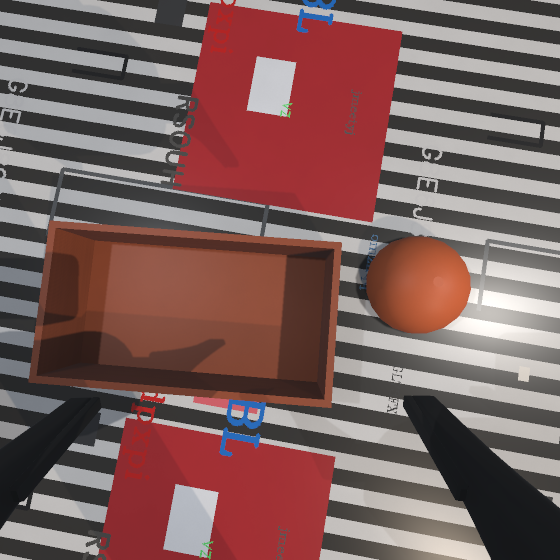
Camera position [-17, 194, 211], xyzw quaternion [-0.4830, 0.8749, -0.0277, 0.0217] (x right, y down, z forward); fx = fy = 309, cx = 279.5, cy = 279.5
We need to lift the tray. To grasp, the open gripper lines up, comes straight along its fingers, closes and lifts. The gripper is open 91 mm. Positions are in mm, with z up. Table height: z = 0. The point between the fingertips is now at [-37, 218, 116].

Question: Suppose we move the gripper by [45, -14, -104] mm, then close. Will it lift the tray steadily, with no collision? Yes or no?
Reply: No
